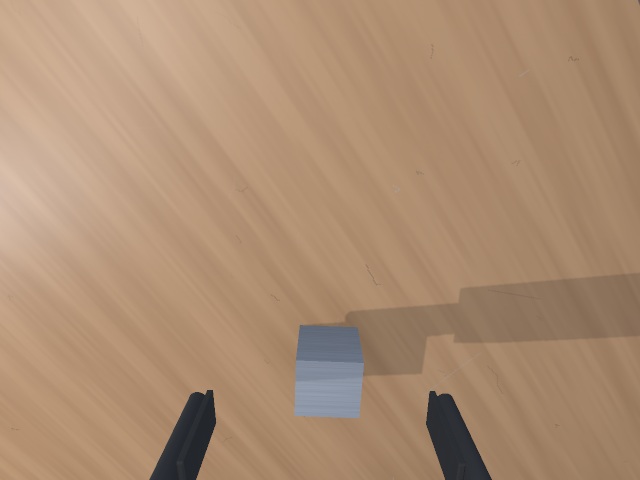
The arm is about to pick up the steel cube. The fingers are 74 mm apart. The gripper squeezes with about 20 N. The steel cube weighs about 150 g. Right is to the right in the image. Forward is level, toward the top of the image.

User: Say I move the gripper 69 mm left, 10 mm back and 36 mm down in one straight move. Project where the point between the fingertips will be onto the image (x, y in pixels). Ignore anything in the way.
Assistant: (168, 365)

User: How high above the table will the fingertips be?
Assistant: 11 mm

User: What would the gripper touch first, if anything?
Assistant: The steel cube

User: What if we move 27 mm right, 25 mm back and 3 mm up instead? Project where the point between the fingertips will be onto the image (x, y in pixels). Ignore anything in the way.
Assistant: (396, 468)

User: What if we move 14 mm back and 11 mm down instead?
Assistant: (321, 415)

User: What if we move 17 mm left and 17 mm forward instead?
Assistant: (270, 365)

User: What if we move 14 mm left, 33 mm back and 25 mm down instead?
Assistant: (288, 426)

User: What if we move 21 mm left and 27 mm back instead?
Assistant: (263, 466)

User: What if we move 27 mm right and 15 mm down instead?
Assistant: (390, 379)
